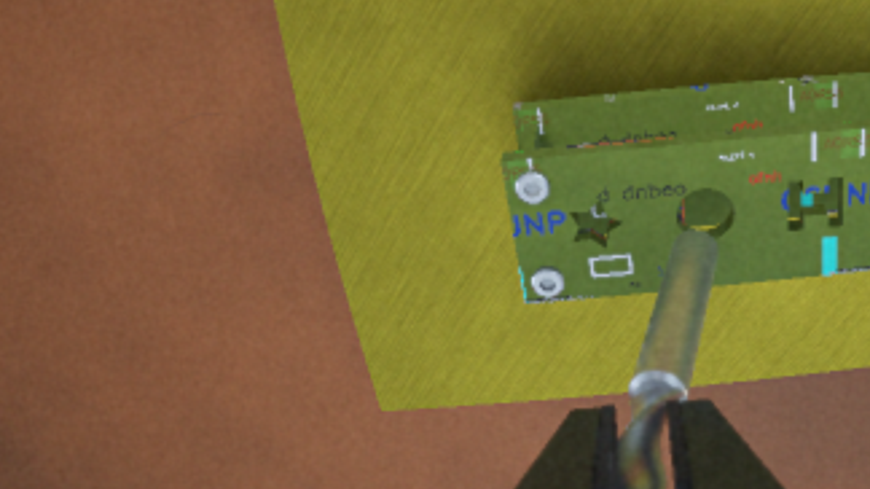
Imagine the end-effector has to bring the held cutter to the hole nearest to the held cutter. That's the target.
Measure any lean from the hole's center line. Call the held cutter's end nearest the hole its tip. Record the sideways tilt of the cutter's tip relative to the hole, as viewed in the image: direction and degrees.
Right, 12°
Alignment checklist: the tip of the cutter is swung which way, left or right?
right
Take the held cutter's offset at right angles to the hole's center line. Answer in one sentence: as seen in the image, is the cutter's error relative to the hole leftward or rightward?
Its error is leftward.
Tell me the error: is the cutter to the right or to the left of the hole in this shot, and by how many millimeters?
To the left, 3 millimeters
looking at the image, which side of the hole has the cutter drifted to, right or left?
left
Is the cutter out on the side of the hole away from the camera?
Yes
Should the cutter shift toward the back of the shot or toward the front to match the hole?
Toward the front
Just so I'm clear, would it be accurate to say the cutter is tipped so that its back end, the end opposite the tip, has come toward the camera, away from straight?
Yes
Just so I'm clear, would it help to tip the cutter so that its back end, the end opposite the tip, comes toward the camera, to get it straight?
No
